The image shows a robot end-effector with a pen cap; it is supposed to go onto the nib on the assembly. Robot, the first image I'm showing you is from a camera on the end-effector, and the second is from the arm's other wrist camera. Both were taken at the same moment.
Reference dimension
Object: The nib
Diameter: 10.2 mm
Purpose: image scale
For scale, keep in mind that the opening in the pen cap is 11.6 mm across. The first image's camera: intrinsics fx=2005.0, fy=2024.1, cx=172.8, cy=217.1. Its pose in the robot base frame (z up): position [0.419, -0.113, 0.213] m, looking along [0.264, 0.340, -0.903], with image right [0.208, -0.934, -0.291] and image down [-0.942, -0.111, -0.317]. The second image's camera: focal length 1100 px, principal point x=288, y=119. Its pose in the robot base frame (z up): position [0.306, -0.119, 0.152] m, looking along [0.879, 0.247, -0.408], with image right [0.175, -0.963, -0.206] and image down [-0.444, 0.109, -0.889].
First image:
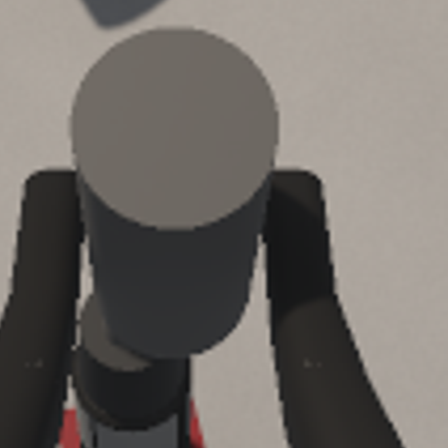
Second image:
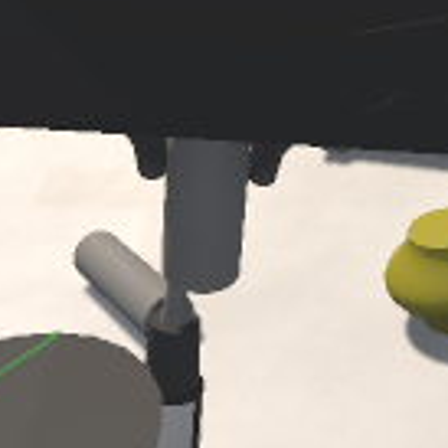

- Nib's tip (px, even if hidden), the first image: x=127, y=289
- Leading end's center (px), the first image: x=172, y=281
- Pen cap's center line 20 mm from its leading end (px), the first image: x=173, y=223
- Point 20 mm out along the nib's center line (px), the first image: x=121, y=195
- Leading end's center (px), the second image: x=200, y=270
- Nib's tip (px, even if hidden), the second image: x=177, y=277
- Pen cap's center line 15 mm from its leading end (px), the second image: x=205, y=198
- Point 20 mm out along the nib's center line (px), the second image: x=183, y=172
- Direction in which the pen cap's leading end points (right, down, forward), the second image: [-0.09, 0.87, 0.48]
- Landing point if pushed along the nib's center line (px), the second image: x=199, y=278
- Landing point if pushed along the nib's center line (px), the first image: x=172, y=288

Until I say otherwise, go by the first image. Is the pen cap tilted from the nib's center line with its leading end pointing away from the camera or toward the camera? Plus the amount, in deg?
Away, 8.7°
